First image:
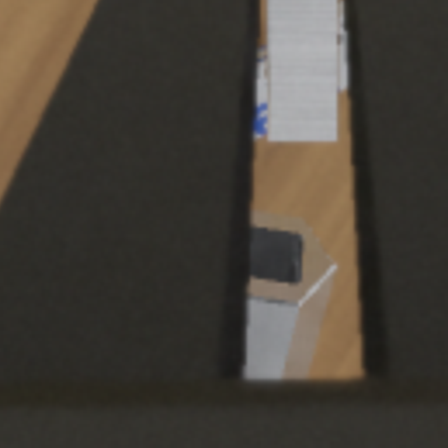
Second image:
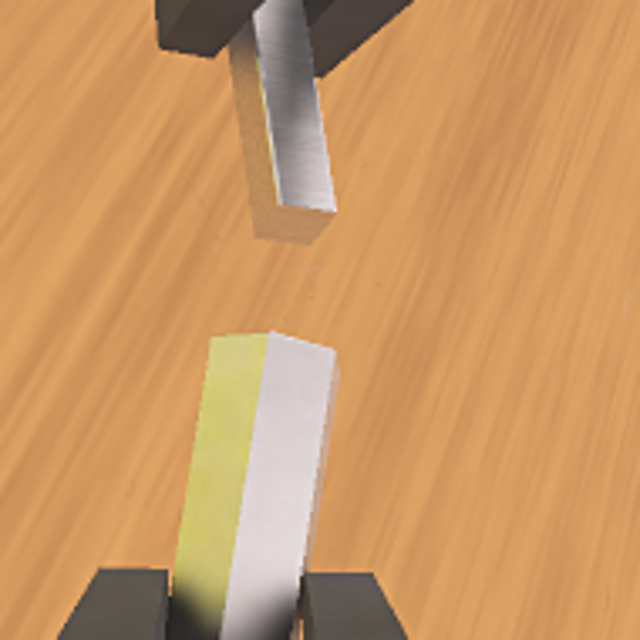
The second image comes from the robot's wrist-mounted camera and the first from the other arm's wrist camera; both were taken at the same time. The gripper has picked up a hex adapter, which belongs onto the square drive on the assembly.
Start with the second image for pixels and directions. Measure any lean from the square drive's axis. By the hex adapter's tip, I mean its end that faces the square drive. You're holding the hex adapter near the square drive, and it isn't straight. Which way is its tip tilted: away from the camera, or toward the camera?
toward
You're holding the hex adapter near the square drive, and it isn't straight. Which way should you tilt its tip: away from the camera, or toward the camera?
away
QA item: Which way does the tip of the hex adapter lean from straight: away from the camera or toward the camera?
The tip leans 8° toward the camera.
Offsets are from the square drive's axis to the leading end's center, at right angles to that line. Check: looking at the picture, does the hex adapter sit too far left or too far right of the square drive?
Too far left
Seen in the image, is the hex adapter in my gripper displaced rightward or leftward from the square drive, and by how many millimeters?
Leftward, 3 mm
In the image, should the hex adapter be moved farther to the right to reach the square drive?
Yes
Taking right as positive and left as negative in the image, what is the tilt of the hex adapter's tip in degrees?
17°
